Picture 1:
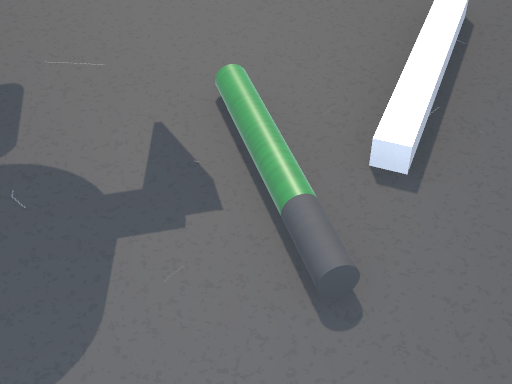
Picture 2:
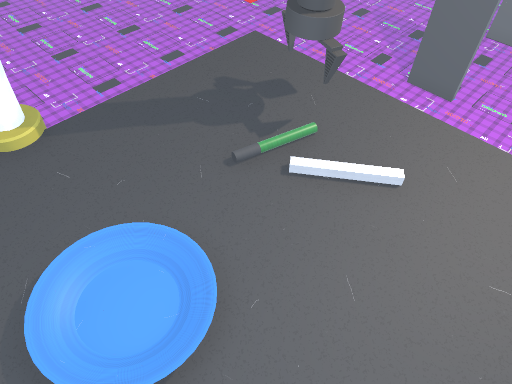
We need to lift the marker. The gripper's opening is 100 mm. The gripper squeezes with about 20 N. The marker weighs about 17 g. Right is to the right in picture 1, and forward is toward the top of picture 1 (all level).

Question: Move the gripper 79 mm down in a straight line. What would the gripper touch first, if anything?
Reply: The table
